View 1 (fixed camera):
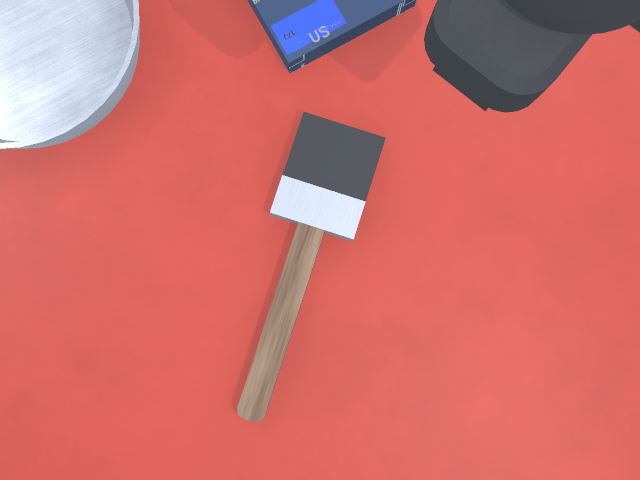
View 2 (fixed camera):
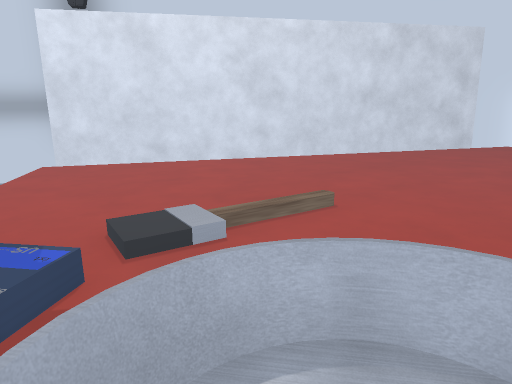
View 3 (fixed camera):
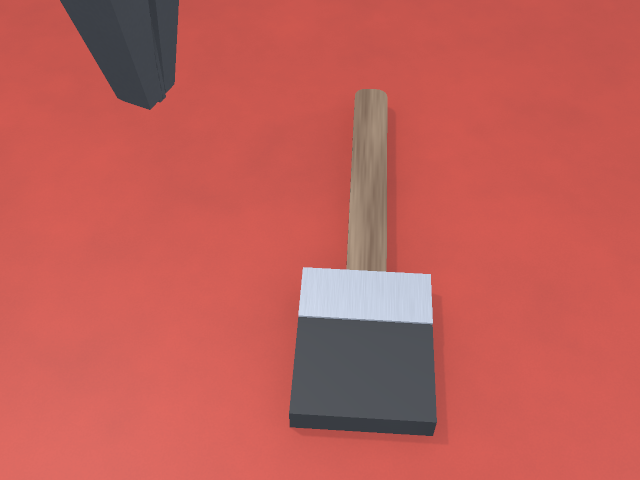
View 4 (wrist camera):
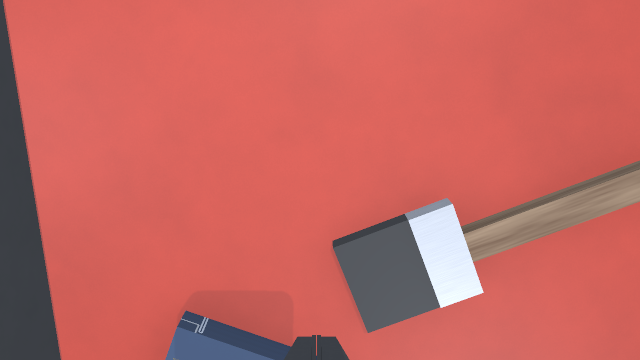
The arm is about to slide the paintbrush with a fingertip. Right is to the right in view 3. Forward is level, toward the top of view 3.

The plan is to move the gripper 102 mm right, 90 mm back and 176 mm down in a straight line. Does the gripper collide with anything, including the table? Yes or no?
Yes
